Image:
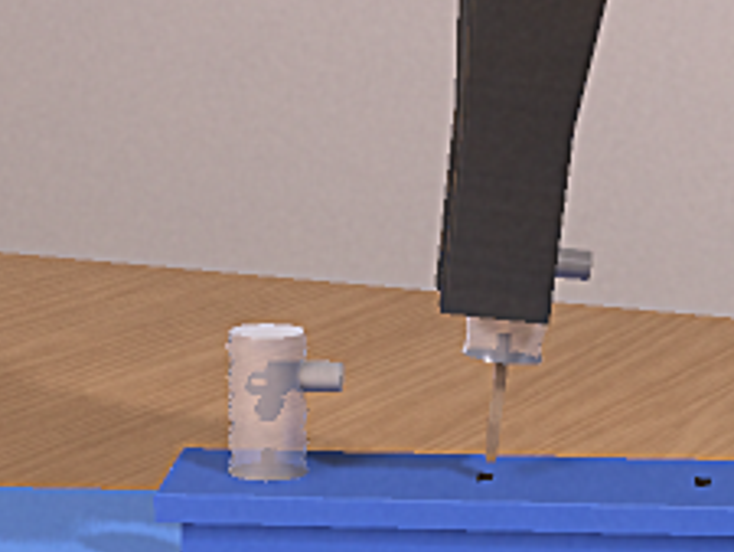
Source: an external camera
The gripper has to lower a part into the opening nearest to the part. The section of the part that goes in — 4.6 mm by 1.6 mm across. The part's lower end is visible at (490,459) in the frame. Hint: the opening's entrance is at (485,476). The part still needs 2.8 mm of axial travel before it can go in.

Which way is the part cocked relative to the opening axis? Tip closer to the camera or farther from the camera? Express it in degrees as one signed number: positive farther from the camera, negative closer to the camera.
-2
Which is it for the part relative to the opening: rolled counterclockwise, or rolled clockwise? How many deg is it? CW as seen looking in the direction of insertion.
Hard to tell from this view: somewhere between 14° clockwise and 35° counterclockwise. A closer look or another angle would help.
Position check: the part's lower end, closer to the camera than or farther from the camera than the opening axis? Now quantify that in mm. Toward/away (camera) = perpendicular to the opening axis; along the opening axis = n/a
closer, 1.3 mm
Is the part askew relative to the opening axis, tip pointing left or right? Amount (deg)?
left, 6°
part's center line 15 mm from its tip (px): (502,357)
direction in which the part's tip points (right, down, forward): [-0.11, 0.95, 0.28]
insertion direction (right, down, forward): [-0.01, 0.95, 0.31]
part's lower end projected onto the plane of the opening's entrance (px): (489,479)
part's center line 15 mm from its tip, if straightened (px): (491,357)
